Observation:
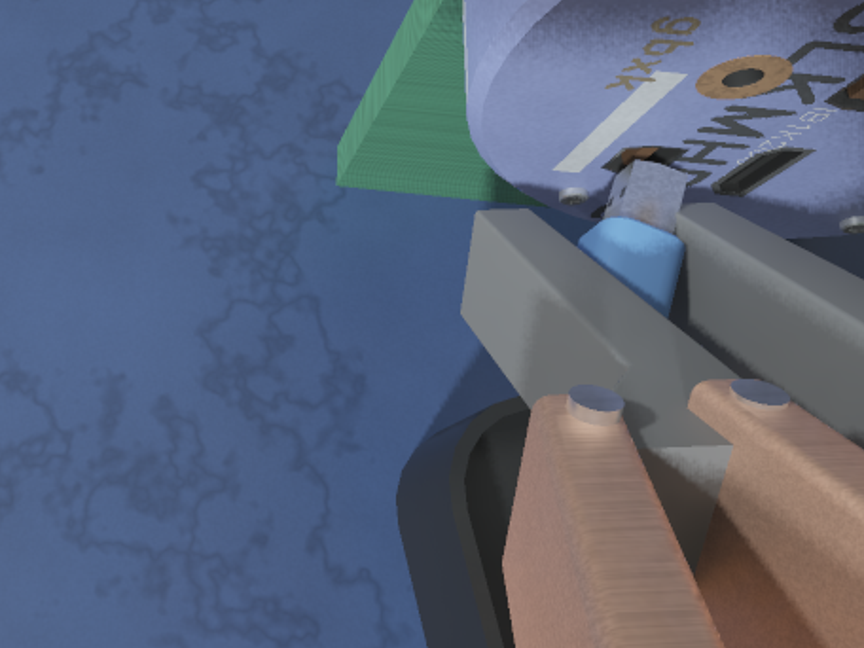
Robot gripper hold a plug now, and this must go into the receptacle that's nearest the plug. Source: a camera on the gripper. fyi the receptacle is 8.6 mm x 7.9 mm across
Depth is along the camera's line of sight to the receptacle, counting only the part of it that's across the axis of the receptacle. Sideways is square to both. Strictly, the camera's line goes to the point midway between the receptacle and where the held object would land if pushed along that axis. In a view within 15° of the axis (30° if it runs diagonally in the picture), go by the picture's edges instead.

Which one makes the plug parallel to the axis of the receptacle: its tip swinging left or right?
left
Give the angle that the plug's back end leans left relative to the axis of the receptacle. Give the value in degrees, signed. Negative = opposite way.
15.8
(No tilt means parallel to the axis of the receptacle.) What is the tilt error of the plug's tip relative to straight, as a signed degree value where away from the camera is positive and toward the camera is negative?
+10.8°
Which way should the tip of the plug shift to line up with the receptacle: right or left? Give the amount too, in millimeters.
0.7 mm left
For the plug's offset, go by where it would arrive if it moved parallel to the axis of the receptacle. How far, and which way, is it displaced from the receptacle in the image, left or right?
0.7 mm right
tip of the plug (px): (649, 176)
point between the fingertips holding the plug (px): (585, 260)
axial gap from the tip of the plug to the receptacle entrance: 2.5 mm
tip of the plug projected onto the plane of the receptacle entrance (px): (647, 161)
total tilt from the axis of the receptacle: 19.0°
